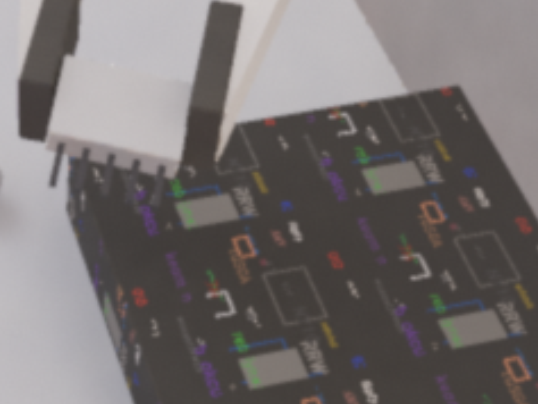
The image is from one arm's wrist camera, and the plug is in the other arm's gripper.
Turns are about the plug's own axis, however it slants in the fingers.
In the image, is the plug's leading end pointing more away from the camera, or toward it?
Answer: Toward
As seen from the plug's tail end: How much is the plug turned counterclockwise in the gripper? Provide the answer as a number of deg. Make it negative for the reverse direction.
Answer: 6.7
